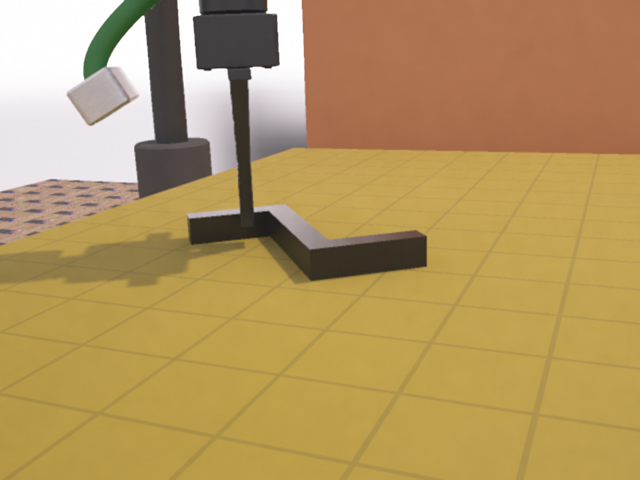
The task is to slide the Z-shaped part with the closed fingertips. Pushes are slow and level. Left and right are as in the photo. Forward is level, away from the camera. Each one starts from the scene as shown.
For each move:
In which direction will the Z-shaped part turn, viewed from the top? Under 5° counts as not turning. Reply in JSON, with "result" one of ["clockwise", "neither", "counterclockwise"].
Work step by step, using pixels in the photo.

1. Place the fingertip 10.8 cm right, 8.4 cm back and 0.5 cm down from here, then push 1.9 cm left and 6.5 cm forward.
Center of mass: (296, 237)
Path: (435, 264) to (388, 234)
Looking along the push, its line passes 5.6 cm right of the center of mass.
Pushing on the right turns it counterclockwise.
Answer: {"result": "counterclockwise"}

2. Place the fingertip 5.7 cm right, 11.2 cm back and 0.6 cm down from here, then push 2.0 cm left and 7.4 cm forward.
Center of mass: (296, 237)
Path: (340, 285) to (302, 247)
The line of the push goes through the center of mass.
That leaves almost no lever to turn it.
Answer: {"result": "neither"}

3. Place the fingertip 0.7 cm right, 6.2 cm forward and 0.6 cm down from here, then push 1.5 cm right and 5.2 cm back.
Center of mass: (296, 237)
Path: (265, 212) to (282, 228)
Looking along the push, its line passes 0.1 cm right of the center of mass.
That leaves almost no lever to turn it.
Answer: {"result": "neither"}

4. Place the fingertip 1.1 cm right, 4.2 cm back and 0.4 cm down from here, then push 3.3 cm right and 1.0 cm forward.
Center of mass: (296, 237)
Path: (259, 246) to (315, 240)
Looking along the push, its line passes 1.2 cm right of the center of mass.
Pushing on the right turns it counterclockwise.
Answer: {"result": "counterclockwise"}
